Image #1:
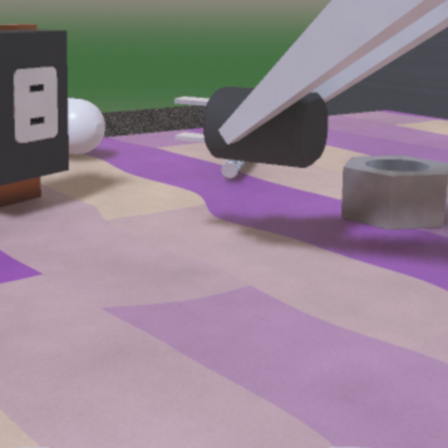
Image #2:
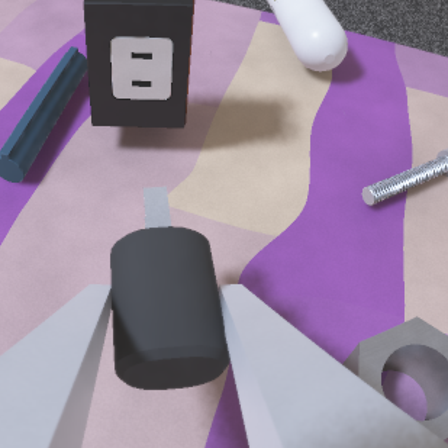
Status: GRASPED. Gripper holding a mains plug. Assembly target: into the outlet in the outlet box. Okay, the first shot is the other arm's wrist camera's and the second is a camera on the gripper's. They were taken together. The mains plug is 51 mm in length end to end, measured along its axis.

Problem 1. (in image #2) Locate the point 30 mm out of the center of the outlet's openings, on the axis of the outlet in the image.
[138, 122]

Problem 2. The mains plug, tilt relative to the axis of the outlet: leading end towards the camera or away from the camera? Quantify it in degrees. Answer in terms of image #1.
5 deg towards

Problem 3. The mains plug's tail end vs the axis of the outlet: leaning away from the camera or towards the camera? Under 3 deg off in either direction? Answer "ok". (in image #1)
away

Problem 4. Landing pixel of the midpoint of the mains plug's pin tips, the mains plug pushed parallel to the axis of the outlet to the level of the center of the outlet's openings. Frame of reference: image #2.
[157, 71]

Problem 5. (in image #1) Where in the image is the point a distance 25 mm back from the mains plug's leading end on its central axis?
[242, 123]

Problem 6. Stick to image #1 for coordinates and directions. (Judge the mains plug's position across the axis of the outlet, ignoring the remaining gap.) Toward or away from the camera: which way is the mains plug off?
Away from the camera

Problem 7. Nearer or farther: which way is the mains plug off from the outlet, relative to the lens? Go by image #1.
Farther

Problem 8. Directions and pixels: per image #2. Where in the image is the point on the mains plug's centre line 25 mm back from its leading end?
[163, 279]

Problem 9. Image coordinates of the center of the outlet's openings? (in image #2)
[141, 70]

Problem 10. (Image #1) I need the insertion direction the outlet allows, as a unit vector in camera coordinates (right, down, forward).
[-0.81, -0.10, 0.58]

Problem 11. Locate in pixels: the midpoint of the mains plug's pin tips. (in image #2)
[155, 203]

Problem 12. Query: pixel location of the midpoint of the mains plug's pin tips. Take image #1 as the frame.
[178, 117]

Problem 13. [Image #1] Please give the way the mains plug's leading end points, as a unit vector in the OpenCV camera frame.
[-0.86, -0.09, 0.50]

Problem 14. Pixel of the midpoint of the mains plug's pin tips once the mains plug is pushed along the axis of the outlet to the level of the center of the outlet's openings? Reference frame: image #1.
[48, 103]

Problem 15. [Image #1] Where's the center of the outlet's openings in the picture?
[37, 104]

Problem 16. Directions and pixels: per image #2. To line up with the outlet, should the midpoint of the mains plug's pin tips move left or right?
left
